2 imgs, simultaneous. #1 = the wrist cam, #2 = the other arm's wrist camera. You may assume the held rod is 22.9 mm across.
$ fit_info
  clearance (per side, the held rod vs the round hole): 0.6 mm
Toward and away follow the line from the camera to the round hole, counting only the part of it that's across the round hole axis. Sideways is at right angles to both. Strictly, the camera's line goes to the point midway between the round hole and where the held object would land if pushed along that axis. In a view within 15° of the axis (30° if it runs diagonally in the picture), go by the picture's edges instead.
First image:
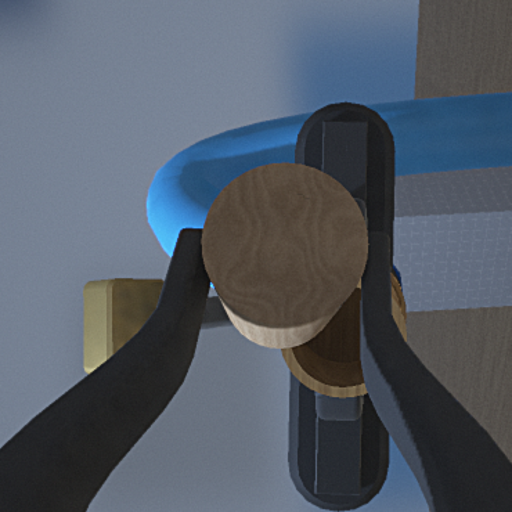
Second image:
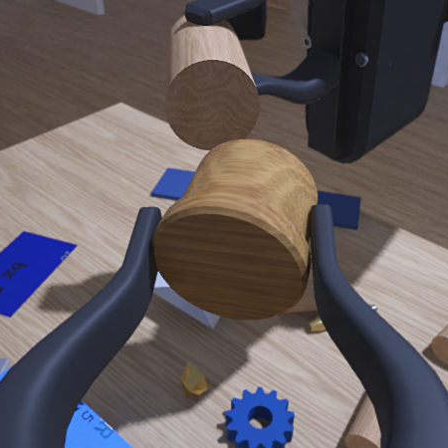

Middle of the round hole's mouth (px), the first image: [342, 336]
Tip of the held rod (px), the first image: [280, 292]
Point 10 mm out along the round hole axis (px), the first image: [342, 350]
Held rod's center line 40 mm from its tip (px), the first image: [284, 252]
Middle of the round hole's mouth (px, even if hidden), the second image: [255, 192]
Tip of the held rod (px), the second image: [212, 107]
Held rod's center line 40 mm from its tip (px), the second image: [204, 56]
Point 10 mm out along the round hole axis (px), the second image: [264, 167]
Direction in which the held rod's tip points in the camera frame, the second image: [0.13, 0.60, -0.79]
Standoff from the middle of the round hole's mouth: 0.015 m
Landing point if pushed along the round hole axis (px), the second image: [194, 140]
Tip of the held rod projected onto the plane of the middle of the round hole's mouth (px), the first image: [286, 278]
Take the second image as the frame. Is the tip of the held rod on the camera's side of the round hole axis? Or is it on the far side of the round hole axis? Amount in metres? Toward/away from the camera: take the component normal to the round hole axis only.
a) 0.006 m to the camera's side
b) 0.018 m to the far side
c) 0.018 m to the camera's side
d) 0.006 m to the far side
a
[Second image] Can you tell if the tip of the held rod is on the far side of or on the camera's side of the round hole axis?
Camera's side
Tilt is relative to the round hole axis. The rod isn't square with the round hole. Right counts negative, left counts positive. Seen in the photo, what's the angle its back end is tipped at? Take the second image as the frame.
16°
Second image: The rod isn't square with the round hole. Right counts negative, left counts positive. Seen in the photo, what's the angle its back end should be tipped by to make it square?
-16°
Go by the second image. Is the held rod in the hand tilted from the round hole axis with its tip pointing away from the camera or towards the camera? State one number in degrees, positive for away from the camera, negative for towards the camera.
-15
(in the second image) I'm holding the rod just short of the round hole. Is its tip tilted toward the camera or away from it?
Toward the camera.
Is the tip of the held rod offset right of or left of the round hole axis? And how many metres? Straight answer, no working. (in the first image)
Left, 0.013 m
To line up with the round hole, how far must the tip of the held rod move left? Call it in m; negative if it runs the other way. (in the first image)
-0.013
